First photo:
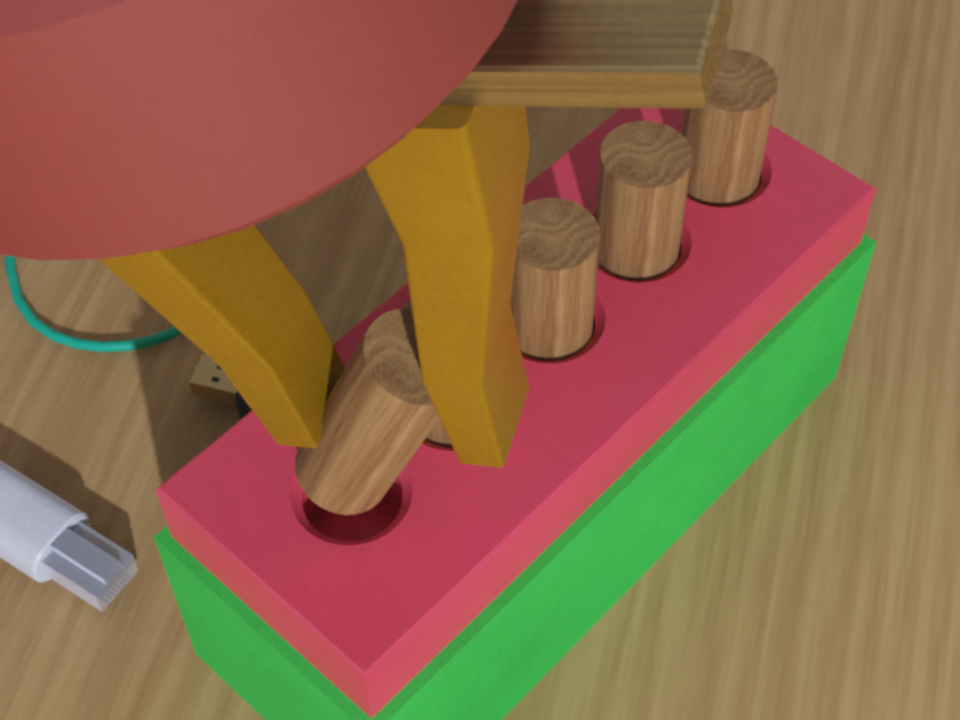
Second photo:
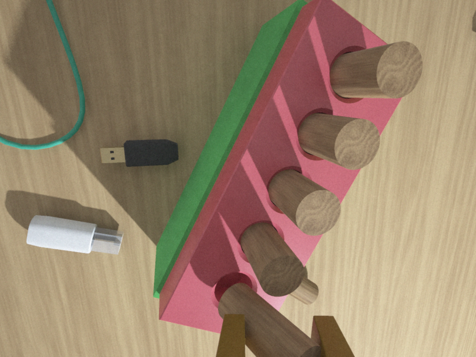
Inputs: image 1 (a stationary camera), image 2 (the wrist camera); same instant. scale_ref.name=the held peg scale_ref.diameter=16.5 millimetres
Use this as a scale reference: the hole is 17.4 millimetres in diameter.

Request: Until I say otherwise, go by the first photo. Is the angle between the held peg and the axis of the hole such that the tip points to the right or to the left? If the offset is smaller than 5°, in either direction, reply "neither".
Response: left
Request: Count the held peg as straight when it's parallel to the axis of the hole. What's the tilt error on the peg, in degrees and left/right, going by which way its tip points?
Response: 20° left
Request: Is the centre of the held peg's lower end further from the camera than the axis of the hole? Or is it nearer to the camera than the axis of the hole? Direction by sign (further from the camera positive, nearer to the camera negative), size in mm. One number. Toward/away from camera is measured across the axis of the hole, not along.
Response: 0.8
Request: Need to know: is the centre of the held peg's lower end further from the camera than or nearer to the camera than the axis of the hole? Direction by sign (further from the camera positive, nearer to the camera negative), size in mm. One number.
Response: 0.8
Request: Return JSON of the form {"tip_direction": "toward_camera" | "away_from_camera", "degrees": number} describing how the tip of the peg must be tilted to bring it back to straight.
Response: {"tip_direction": "toward_camera", "degrees": 8}
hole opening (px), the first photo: (351,491)
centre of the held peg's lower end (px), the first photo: (342,469)
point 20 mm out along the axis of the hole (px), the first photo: (342,426)
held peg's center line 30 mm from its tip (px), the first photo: (397,385)
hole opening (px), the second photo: (234,292)
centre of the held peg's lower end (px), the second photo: (234,301)
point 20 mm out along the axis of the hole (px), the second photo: (246,326)
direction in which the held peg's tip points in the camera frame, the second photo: [-0.58, -0.21, 0.79]
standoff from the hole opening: 6.1 mm
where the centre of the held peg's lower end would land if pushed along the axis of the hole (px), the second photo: (231,291)
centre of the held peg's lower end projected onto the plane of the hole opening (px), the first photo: (345,488)
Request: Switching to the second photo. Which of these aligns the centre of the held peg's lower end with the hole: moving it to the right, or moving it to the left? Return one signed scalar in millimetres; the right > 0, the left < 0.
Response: 1.1
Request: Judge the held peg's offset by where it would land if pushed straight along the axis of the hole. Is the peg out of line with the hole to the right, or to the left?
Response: left
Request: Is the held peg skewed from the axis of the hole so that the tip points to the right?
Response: no
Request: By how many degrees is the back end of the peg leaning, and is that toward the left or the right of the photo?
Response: 21°, toward the right.
